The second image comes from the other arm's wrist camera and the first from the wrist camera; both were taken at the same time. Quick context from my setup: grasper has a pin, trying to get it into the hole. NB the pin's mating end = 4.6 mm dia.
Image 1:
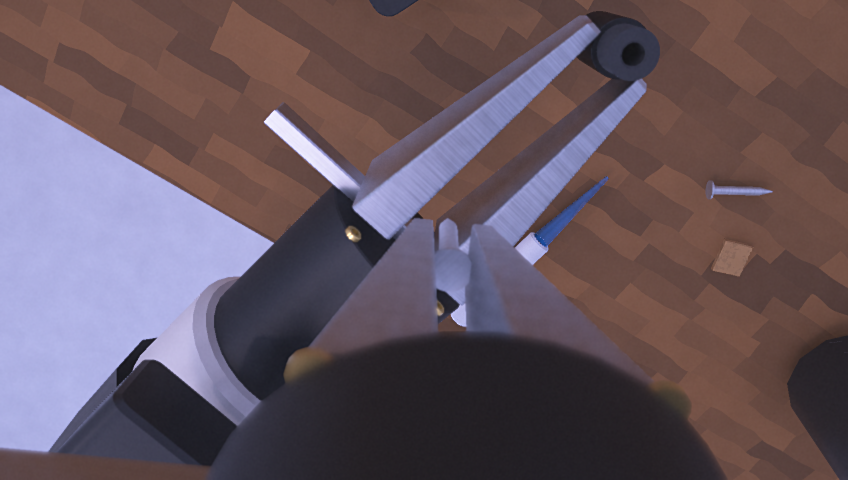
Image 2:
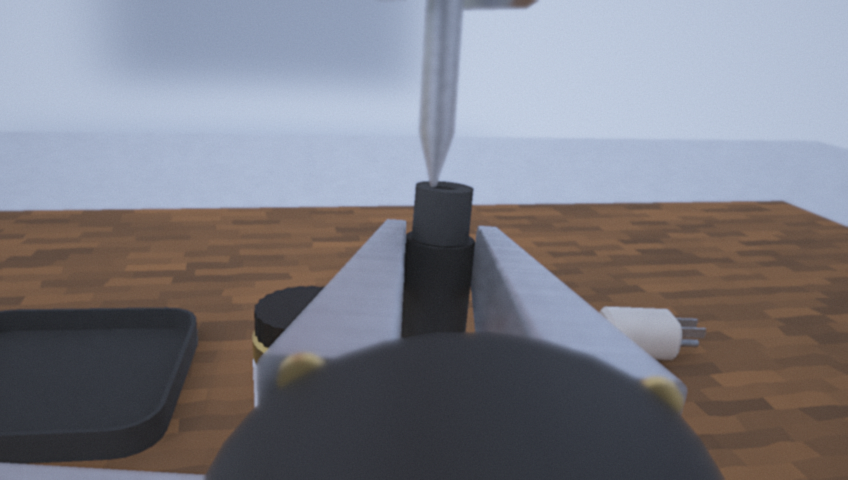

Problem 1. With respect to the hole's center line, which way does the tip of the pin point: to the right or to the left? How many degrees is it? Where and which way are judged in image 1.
1 degree right

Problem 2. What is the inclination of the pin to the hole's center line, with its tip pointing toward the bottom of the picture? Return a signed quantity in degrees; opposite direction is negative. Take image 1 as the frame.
1

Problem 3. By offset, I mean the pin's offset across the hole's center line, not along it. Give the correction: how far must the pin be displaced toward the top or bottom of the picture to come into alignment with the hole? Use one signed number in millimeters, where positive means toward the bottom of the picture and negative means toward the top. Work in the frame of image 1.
-40.2 mm

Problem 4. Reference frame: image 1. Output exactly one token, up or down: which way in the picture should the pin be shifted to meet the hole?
up

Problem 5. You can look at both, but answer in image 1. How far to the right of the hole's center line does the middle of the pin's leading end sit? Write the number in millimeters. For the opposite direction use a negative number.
-46.9
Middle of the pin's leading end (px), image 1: (447, 219)
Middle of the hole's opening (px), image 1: (633, 54)
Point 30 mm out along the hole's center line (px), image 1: (674, 72)
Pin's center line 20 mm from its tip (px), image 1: (448, 248)
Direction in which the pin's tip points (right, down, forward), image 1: [0.02, -0.37, 0.93]
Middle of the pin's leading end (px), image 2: (433, 185)
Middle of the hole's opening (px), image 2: (444, 186)
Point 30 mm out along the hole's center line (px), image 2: (457, 47)
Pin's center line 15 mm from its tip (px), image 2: (440, 64)
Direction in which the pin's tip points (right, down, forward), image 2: [-0.06, 0.96, 0.27]
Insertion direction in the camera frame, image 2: [-0.08, 0.96, 0.27]
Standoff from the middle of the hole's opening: 12.0 mm
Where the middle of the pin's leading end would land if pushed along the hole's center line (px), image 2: (425, 274)
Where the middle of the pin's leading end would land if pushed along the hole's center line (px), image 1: (446, 203)
